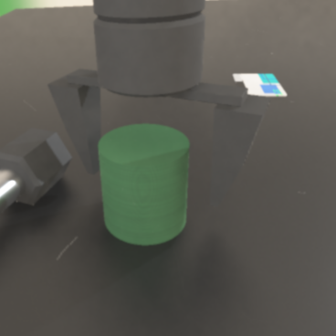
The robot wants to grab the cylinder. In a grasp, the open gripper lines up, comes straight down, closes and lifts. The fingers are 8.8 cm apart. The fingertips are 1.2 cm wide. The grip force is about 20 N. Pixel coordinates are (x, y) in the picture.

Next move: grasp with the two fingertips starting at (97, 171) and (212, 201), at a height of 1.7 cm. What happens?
It's held firmly, and lifts cleanly.
